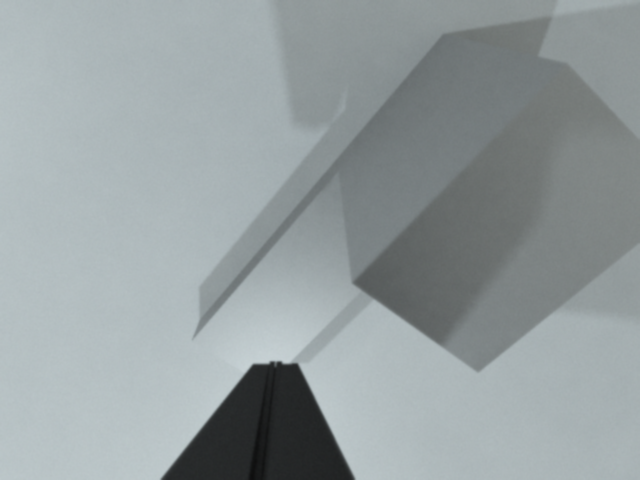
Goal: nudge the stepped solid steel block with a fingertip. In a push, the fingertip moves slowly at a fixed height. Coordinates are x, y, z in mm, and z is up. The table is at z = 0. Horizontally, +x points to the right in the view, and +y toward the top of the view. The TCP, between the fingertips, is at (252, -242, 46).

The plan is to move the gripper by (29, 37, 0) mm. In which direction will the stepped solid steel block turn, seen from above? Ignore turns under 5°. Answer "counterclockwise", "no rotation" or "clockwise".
no rotation

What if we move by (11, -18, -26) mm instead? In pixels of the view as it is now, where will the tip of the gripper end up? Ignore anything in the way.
(324, 372)

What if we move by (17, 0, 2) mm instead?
(355, 395)

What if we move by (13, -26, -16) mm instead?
(333, 420)

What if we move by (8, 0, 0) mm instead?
(314, 391)

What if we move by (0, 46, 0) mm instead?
(268, 200)
